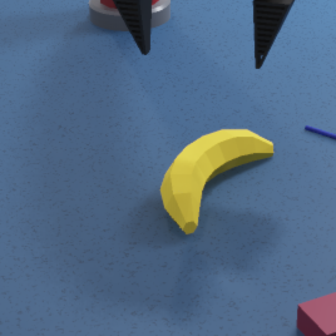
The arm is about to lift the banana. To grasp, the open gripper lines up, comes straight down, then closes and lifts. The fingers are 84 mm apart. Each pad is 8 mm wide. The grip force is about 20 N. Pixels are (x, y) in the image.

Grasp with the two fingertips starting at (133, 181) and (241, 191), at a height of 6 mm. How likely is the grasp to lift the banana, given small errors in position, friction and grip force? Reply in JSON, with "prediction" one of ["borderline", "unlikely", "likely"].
{"prediction": "likely"}
